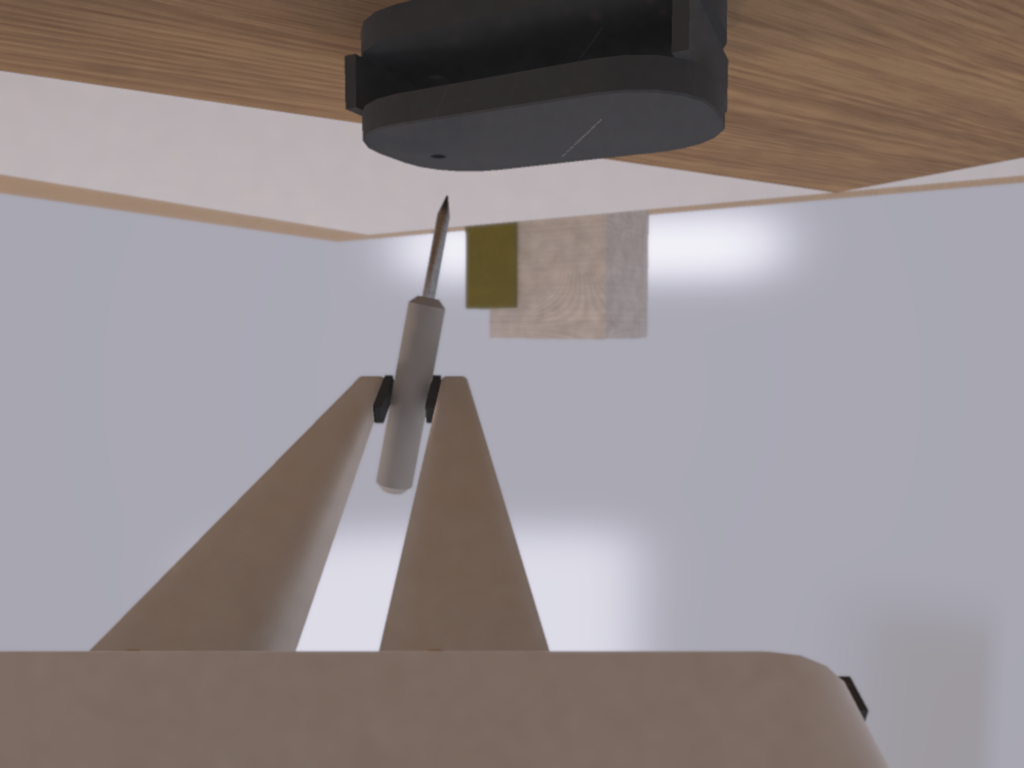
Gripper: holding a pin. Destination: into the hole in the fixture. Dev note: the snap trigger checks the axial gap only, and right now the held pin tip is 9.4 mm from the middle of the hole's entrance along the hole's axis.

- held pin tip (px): (447, 195)
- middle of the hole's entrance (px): (438, 156)
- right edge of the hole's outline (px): (446, 156)
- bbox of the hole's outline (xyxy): [429, 154, 446, 158]
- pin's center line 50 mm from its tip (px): (410, 392)
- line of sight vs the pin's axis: 82°
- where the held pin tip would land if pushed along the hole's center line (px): (446, 156)
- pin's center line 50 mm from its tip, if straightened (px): (448, 396)

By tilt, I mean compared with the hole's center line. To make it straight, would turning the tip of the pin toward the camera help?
No

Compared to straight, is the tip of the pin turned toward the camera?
Yes

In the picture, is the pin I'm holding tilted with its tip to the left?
No

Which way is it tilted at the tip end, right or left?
right
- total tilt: 11°
